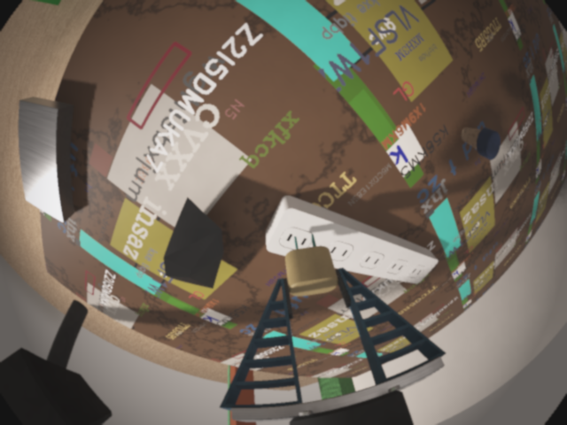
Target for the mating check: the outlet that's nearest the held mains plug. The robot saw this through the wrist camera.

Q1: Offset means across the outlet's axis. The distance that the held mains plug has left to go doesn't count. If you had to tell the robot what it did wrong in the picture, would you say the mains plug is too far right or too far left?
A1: I'd say it's too far right.

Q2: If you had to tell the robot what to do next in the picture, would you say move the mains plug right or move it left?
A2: I'd say move it left.

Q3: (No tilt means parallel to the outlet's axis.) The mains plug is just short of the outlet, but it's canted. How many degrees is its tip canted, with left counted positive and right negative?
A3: -3°

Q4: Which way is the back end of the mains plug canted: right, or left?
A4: It's canted left.

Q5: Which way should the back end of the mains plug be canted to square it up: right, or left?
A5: It should be canted right.

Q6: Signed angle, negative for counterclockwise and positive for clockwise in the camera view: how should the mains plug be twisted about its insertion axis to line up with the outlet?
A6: 31°

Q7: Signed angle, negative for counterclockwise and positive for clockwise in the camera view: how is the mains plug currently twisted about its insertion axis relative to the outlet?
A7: -31°

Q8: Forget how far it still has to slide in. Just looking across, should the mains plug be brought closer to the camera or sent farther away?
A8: farther away

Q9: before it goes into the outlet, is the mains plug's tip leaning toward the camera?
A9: yes

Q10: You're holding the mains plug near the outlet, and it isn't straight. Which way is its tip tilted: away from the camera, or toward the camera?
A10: toward

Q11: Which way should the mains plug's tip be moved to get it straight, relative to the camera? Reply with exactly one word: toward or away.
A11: away
